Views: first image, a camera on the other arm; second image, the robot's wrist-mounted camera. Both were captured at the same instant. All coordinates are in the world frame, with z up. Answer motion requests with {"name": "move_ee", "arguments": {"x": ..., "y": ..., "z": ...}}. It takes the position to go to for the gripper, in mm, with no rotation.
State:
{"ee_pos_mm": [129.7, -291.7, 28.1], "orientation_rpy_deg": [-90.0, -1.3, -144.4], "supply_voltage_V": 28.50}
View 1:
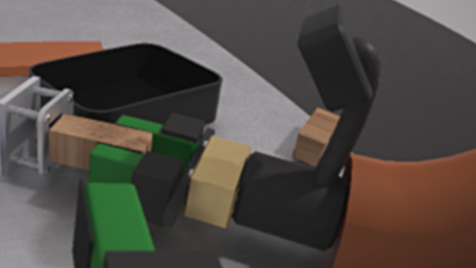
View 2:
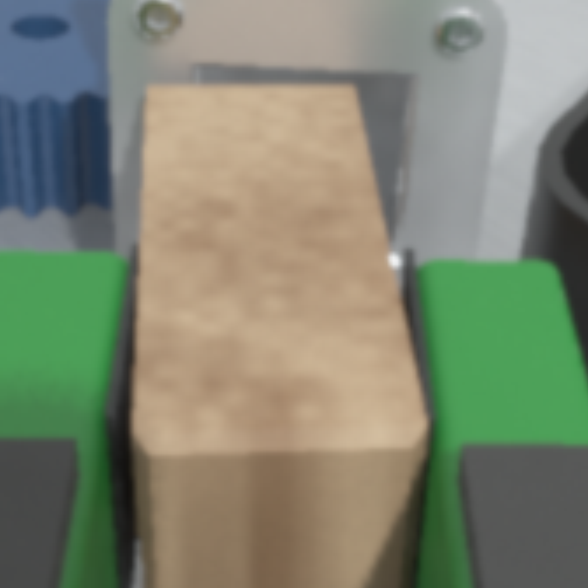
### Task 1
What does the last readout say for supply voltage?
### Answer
28.50 V

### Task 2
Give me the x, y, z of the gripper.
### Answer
[129.7, -291.7, 28.1]

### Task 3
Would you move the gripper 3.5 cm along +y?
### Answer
{"name": "move_ee", "arguments": {"x": 129.7, "y": -256.7, "z": 28.1}}
